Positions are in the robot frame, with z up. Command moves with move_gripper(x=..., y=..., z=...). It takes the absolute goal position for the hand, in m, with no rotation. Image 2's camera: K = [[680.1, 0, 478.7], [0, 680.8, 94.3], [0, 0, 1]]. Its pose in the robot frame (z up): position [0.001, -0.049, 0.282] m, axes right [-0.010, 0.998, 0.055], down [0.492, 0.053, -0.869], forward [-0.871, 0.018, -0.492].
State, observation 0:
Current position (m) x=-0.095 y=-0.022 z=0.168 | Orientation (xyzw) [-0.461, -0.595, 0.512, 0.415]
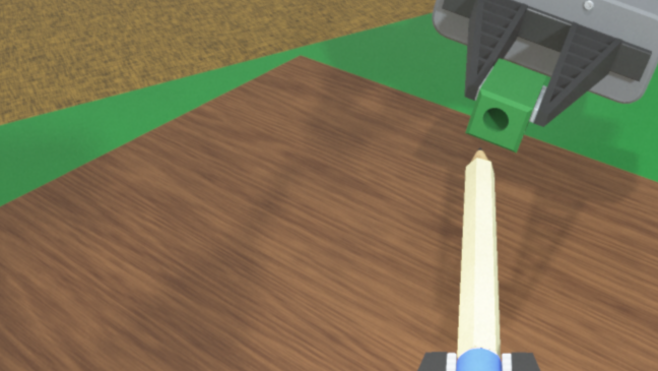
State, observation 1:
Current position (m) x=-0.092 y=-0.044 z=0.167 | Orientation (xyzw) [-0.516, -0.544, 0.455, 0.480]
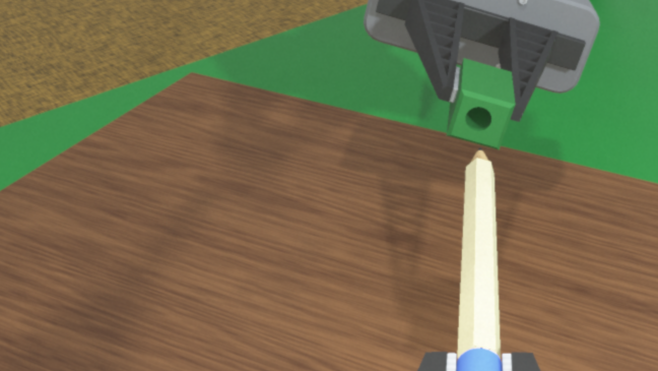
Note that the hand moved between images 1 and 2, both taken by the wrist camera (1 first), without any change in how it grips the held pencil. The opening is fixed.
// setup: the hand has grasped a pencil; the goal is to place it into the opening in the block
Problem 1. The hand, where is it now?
x=-0.092 y=-0.044 z=0.167

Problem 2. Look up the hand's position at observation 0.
x=-0.095 y=-0.022 z=0.168
